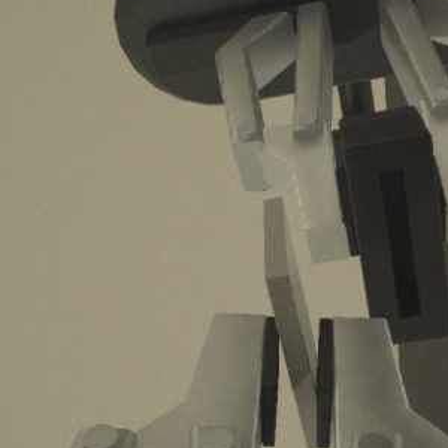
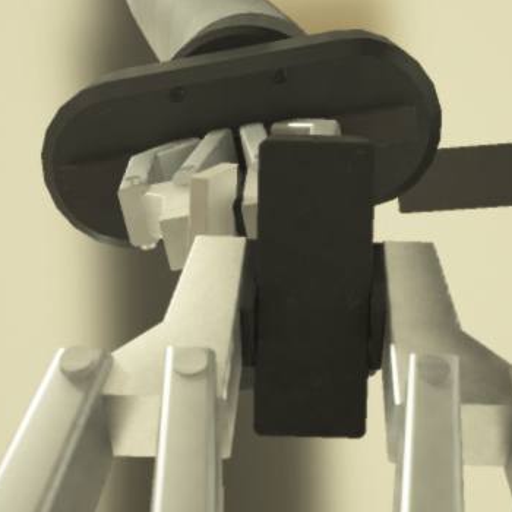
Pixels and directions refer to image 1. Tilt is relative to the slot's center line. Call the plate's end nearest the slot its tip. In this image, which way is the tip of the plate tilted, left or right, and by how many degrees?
Left, 3 degrees
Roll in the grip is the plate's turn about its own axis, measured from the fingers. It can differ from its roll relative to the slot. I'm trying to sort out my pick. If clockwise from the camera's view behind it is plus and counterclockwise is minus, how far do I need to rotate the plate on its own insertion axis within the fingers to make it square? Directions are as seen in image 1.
13°
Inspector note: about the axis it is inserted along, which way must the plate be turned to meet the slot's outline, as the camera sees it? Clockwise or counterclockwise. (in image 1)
clockwise
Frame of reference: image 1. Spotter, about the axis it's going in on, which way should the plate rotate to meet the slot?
Clockwise
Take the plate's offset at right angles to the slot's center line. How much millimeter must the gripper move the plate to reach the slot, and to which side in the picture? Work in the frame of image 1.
23.2 mm to the right
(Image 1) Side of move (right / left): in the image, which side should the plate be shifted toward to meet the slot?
Right
